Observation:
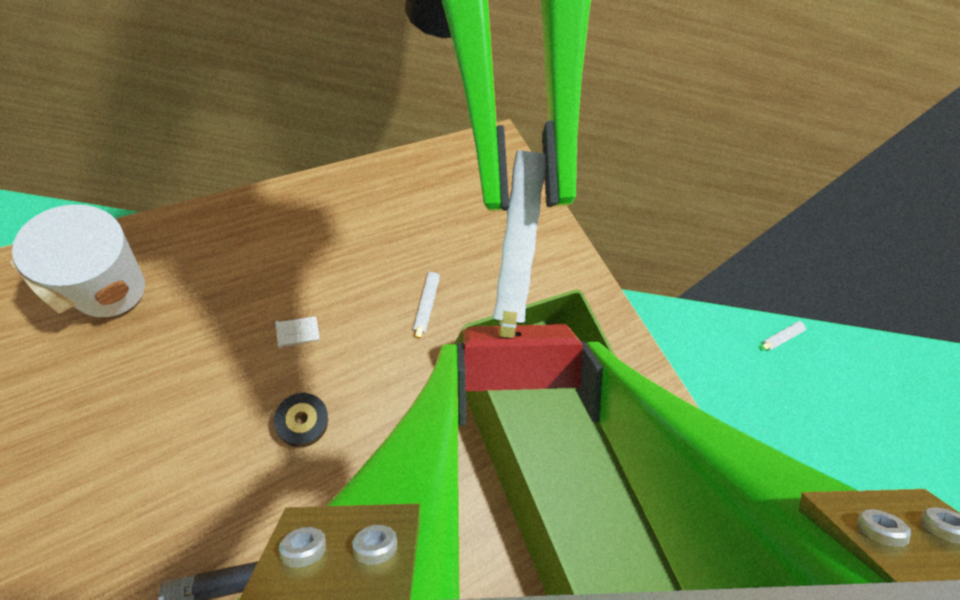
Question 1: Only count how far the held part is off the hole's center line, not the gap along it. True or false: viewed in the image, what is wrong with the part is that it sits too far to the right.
False
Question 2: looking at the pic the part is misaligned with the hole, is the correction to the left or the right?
to the right
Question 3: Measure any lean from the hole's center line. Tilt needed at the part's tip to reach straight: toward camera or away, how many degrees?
Away, 4°
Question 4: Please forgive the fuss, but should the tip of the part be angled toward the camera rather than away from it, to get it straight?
No
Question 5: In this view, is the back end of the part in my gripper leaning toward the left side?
No
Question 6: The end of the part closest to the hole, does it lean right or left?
It leans left.
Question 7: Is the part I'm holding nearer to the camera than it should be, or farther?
It's nearer than it should be.
